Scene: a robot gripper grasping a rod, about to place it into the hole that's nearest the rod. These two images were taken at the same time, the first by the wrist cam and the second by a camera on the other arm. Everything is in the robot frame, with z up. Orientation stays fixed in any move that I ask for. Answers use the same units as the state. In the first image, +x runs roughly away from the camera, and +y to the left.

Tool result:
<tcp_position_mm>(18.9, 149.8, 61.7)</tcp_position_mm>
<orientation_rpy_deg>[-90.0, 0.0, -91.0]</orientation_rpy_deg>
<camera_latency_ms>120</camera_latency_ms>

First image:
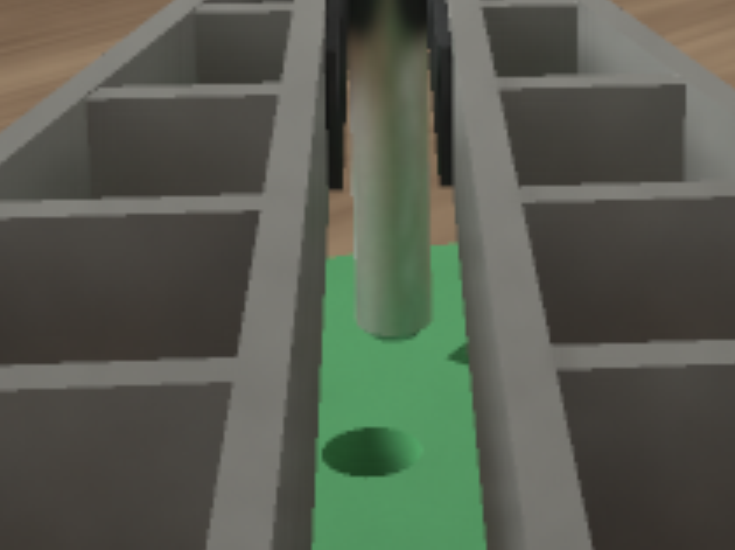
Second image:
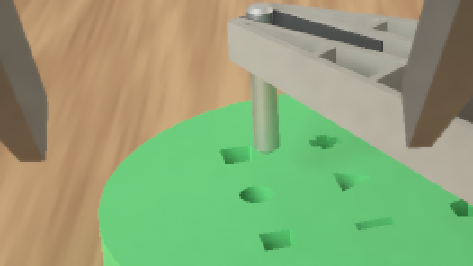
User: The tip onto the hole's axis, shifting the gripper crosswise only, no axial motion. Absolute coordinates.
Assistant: (21.1, 151.8, 61.7)
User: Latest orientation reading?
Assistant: [-90.0, 0.0, -91.0]
